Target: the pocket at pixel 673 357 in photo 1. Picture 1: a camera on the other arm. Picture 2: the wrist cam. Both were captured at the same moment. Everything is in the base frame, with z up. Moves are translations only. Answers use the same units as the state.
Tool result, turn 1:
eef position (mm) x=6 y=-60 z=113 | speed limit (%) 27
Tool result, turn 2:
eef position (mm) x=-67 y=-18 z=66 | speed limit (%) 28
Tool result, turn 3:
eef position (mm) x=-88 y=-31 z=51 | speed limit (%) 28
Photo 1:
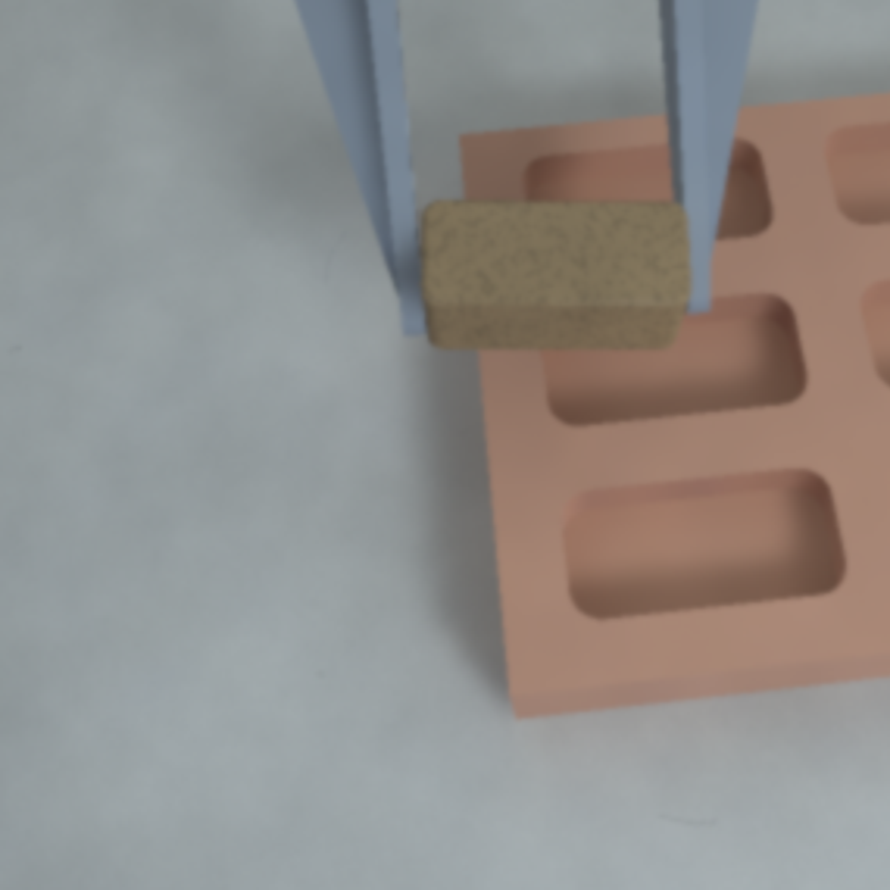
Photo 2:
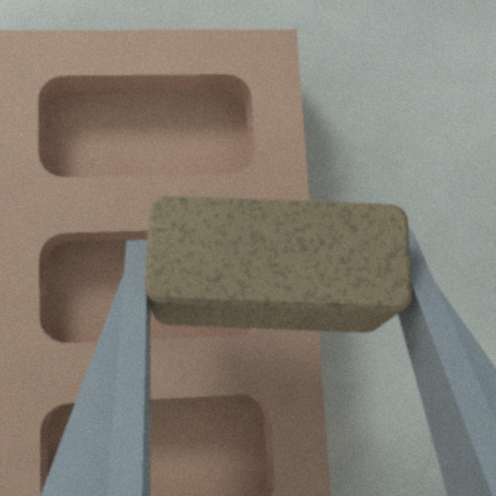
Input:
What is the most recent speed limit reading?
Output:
28%

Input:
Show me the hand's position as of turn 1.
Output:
x=6 y=-60 z=113

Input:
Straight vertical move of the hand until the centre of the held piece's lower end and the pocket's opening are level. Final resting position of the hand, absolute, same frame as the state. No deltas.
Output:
x=-88 y=-31 z=28
